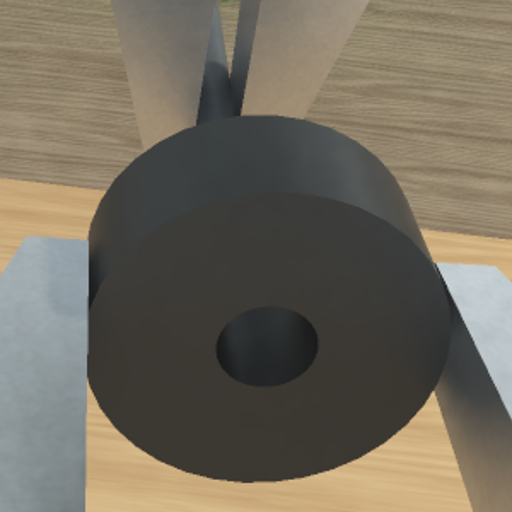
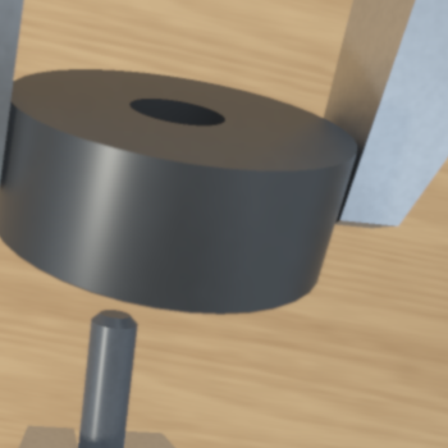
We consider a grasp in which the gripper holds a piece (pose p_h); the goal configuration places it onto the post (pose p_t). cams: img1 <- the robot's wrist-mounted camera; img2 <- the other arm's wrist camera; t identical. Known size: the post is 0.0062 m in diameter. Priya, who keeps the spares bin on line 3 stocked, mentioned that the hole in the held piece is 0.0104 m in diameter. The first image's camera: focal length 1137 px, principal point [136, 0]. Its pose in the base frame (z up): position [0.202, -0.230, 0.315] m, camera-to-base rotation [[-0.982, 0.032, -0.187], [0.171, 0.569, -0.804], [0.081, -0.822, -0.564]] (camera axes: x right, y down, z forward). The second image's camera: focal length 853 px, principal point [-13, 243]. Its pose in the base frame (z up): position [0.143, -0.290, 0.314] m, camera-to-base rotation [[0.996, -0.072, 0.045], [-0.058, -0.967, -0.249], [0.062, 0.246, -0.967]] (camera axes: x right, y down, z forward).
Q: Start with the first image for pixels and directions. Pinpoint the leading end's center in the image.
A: [250, 256]

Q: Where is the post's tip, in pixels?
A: [230, 236]

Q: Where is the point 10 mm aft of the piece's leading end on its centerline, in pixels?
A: [261, 315]

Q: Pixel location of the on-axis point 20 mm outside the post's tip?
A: [248, 370]

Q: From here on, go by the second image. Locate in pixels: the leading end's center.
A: [151, 236]

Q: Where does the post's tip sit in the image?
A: [115, 314]

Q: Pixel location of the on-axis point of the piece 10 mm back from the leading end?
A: [168, 154]

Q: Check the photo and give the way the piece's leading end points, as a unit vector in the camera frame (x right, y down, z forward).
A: [-0.11, 0.91, 0.40]

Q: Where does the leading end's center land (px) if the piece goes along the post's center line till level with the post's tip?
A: [139, 341]

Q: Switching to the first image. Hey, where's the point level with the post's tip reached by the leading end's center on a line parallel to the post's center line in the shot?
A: [238, 175]

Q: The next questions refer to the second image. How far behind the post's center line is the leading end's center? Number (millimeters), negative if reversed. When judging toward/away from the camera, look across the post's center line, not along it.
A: -10.6

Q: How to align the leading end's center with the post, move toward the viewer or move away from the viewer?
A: Away

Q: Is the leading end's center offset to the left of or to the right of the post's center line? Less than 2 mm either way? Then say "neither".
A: Right

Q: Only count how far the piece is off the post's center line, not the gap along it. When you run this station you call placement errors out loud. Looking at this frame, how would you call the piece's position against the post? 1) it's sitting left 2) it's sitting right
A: 2

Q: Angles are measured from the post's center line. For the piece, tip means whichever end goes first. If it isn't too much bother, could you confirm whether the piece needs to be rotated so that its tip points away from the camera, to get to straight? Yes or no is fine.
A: No

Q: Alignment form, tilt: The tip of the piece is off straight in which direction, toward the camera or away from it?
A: The tip is off straight by 12° away from the camera.

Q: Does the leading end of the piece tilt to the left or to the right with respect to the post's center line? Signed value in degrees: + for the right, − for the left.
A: -5
